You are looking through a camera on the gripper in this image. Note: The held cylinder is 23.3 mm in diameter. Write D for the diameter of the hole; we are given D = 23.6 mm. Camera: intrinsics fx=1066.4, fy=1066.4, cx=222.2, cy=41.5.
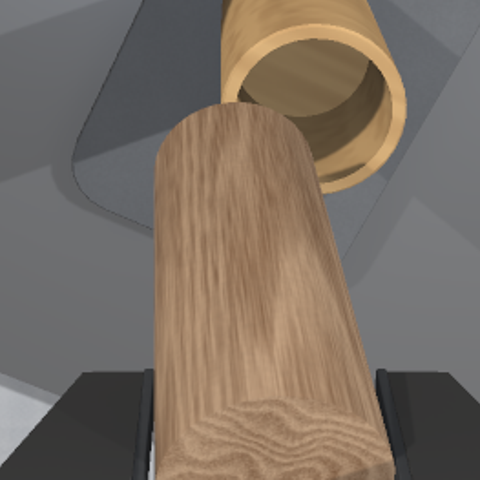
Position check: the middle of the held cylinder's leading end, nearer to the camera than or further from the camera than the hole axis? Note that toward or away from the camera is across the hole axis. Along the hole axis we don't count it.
further
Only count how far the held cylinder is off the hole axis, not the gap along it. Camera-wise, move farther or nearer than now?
Nearer
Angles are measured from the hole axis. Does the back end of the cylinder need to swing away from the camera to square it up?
No
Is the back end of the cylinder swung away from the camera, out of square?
Yes
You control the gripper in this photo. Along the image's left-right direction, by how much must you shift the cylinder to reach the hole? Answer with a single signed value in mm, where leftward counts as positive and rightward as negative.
-12.7 mm
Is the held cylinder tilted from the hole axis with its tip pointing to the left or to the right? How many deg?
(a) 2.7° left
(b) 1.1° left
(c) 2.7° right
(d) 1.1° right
a
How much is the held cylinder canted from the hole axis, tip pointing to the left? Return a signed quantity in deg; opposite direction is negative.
2.7
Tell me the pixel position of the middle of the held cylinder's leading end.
(233, 173)
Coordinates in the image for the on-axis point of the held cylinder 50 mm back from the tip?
(267, 425)
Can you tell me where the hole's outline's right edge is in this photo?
(392, 104)
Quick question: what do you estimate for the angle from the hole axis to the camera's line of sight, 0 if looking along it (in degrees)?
23.4°
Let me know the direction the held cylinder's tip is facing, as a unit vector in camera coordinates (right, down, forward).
[-0.06, -0.41, 0.91]
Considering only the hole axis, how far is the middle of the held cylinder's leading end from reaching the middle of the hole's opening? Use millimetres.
6.9 mm
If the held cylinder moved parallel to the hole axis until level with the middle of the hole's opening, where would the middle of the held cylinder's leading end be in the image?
(233, 153)
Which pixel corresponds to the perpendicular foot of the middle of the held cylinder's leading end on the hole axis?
(317, 131)
